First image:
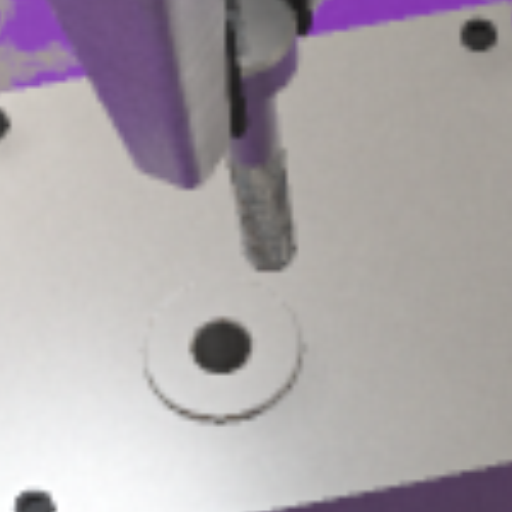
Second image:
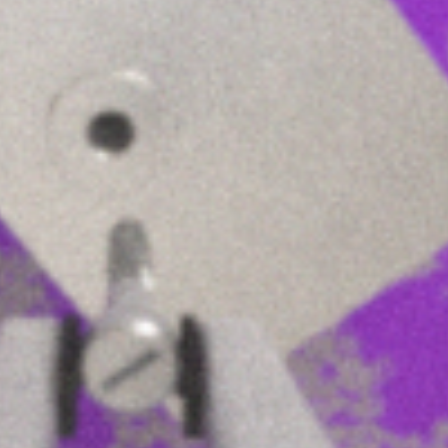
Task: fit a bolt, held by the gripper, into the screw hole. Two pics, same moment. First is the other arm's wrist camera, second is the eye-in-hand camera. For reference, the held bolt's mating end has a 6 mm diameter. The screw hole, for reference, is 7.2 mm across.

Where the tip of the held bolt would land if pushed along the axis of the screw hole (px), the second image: [129, 178]
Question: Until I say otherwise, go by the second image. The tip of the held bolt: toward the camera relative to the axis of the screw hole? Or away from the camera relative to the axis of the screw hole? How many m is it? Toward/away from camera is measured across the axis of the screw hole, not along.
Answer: Away, 0.0072 m
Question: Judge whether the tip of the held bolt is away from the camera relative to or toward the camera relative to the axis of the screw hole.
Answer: Away
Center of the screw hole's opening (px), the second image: [110, 133]
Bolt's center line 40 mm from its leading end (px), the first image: [234, 25]
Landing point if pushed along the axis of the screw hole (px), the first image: [284, 350]
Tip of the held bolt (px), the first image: [270, 251]
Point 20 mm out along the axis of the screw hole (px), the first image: [204, 264]
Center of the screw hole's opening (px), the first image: [221, 346]
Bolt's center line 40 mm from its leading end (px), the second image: [129, 370]
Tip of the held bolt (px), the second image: [128, 237]
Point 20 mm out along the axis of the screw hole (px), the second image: [108, 178]
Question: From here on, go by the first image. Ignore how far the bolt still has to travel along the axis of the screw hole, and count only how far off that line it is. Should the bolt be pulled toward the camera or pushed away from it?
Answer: pushed
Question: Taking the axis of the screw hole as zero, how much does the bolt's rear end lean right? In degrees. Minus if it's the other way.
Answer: 0
